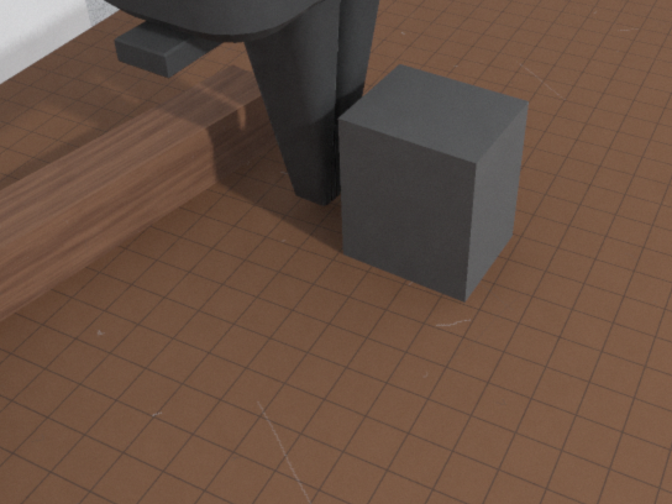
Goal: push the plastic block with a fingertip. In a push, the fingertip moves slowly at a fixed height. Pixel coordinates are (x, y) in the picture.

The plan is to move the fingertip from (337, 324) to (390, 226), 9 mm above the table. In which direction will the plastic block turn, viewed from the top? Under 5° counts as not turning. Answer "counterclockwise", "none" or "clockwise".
clockwise
